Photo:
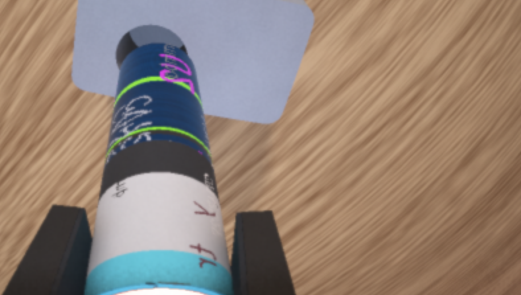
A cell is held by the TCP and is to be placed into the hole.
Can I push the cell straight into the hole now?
Not yet. Tilt the cell's rear end 5 degrees left, pivoting on its leading end. Shift the cell 0.0028 m left. Then guide it straight in.

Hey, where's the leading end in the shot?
[157, 77]

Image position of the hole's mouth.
[151, 58]

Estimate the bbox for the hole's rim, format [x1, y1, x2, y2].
[115, 24, 188, 89]

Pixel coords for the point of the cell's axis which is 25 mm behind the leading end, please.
[158, 132]

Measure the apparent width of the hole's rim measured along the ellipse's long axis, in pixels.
73

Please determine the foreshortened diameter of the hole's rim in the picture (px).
64

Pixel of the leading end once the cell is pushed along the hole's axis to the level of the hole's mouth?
[160, 60]

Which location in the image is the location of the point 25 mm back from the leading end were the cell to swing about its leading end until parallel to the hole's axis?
[147, 133]

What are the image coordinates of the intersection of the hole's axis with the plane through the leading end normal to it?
[147, 75]
